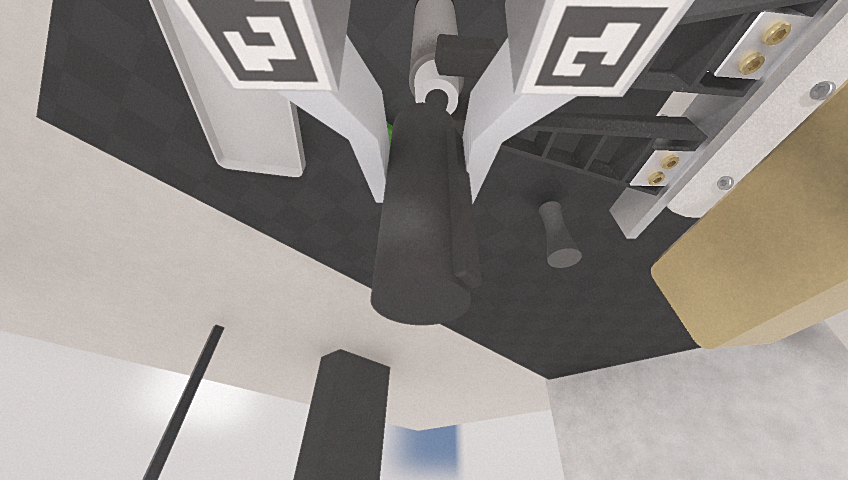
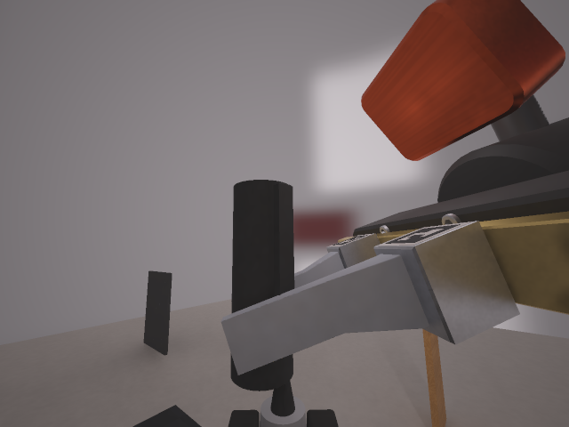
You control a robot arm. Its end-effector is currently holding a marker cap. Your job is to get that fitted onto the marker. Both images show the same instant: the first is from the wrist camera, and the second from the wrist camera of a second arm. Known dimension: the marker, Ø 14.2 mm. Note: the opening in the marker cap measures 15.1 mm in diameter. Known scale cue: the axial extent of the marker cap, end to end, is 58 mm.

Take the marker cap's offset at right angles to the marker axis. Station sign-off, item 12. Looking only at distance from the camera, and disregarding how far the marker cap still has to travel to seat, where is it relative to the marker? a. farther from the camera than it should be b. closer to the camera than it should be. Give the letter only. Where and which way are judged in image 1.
a
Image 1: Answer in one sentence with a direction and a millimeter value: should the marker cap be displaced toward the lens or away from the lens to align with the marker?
It should be displaced 5.7 mm toward the lens.
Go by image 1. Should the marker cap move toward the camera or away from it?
toward
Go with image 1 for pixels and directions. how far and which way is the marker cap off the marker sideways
3.8 mm left
